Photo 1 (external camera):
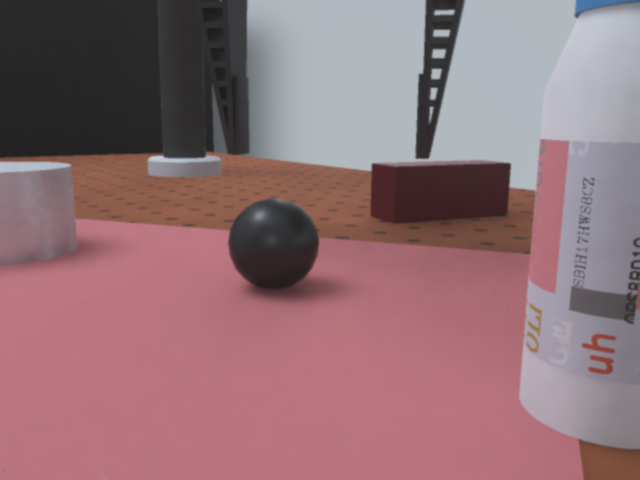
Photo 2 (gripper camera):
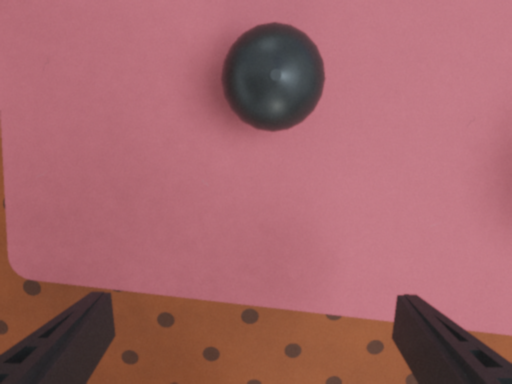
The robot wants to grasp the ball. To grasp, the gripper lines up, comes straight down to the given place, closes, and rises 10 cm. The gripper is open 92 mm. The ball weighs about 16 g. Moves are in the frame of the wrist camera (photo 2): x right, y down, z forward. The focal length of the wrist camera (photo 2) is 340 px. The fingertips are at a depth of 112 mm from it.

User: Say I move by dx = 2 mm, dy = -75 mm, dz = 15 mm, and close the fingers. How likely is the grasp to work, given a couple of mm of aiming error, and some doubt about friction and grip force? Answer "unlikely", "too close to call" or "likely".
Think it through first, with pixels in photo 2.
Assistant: Open fingertips: (135, 99) and (381, 101)
Their height above the table: 17 mm
Way in: clear.
The fingers overlap it by 20 mm from their tips.
Width at the pads: 37 mm
Once gripped, the pads press on it head-on.
Weight: about 16 g
Center of mass: (273, 79), 7 mm horizontally from the middle of where it's gripped
The pads can hold that.
Answer: likely

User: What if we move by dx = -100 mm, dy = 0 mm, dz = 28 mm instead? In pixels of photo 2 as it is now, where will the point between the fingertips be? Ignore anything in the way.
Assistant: (11, 290)

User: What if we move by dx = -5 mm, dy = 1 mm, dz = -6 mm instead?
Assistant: (239, 324)
